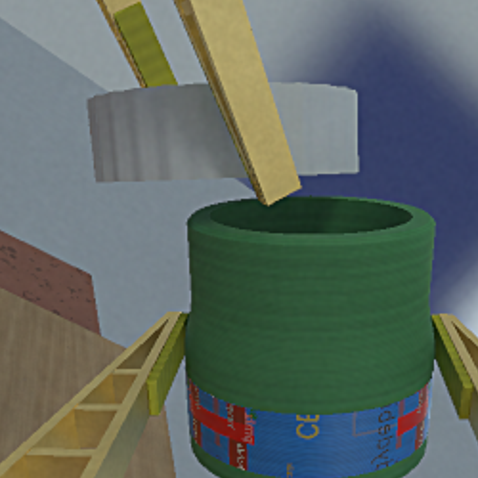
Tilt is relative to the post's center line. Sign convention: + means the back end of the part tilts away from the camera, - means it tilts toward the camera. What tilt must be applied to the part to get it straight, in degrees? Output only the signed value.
-6.8

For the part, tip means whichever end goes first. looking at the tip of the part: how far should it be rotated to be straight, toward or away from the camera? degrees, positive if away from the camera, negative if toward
+6.8°

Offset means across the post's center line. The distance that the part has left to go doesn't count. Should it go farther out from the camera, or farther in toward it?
Farther in toward the camera, 9.2 mm.

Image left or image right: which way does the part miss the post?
Image left

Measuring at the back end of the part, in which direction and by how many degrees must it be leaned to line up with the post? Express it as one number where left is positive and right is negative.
-1.8°

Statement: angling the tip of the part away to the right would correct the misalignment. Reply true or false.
false
